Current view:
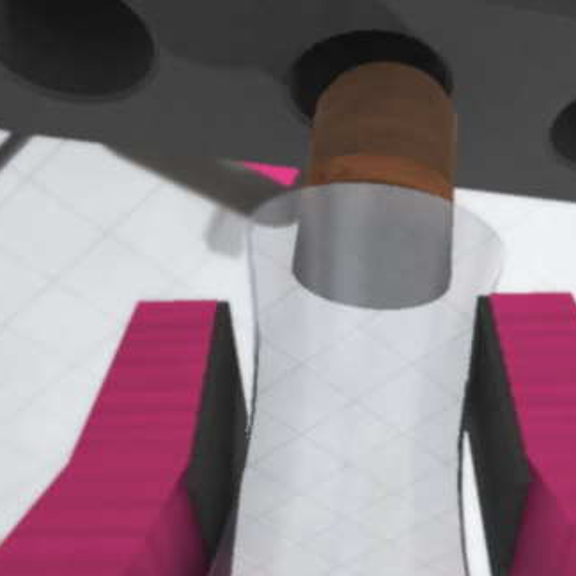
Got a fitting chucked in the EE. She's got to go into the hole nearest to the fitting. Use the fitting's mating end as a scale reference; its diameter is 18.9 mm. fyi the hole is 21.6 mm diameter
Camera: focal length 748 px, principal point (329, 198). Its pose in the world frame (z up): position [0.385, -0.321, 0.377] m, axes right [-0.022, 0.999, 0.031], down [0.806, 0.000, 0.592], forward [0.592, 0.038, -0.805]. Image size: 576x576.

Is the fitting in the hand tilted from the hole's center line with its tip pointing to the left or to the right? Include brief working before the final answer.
Tip at (387, 102)
50 mm back along its center line: (351, 482)
If it were straight, that would be at (410, 485)
The difference has a component of 59.5 px to the left
At about 9.8 px/mm, that's 59.5 / 9.8 = 6.1 mm
Its rear end leans asin(6.1 / 50) = 7° that way, so its tip points to the right
Final answer: right
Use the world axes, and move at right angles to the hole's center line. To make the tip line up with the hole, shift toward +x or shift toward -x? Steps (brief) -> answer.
Move to the right ≈ -2.6 mm, along [-0.11, 0.99, 0.06]
Move further from the camera ≈ -1.3 mm, along [0.92, 0.12, -0.37]
x: -2.6 × -0.11 + -1.3 × 0.92 = -0.9 mm
Final answer: -x
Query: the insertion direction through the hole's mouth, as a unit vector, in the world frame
[-0.37, 0.01, -0.93]
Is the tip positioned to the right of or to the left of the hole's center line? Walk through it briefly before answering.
Tip at (387, 102), hole at (367, 90)
Gap along the axis ≈ 1.1 mm
Pushed straight in, it lands at (386, 95)
Its miss has a component of 19.1 px to the right
Scale that way ≈ 7.3 px/mm
Offset = 19.1 / 7.3 = 2.6 mm
Final answer: right
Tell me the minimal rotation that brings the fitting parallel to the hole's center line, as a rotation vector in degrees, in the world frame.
[-6, -1, 3]
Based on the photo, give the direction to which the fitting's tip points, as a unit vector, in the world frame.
[-0.38, 0.13, -0.92]
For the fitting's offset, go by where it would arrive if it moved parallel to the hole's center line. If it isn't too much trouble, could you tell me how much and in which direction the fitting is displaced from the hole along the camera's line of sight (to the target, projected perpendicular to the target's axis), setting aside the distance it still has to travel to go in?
1.3 mm away from the camera
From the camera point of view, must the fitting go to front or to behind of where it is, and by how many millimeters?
To front, 1.3 mm
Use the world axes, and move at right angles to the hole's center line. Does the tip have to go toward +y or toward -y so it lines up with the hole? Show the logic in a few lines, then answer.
Move to the right ≈ -2.6 mm, along [-0.11, 0.99, 0.06]
Move further from the camera ≈ -1.3 mm, along [0.92, 0.12, -0.37]
y: -2.6 × 0.99 + -1.3 × 0.12 = -2.7 mm
Final answer: -y
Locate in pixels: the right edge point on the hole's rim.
(446, 85)
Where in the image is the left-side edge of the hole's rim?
(289, 95)
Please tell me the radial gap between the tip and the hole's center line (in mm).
2.9 mm
